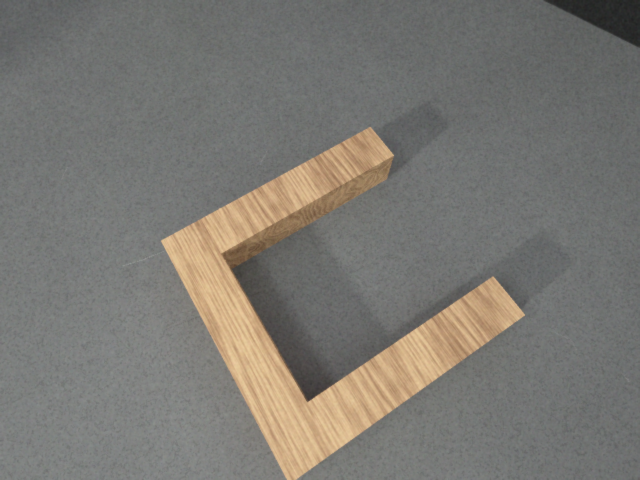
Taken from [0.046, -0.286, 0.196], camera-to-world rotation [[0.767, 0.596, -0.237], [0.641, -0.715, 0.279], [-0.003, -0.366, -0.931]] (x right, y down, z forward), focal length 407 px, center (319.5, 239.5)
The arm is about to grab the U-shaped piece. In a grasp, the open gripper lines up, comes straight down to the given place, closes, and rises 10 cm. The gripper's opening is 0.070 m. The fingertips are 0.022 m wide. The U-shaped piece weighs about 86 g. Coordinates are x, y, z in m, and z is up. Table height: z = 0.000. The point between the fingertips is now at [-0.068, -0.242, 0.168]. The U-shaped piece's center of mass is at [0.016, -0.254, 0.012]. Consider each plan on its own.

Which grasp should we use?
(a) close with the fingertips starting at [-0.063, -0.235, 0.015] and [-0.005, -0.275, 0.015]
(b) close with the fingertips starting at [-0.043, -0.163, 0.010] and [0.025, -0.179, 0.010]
(b)

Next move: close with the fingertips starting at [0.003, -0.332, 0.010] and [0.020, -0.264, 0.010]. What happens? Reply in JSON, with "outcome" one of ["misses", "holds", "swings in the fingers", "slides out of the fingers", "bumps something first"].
{"outcome": "holds"}

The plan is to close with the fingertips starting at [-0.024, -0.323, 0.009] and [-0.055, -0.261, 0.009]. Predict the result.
It slips out as the fingers close.

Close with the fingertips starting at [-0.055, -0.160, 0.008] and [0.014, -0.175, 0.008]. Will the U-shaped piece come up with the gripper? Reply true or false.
true
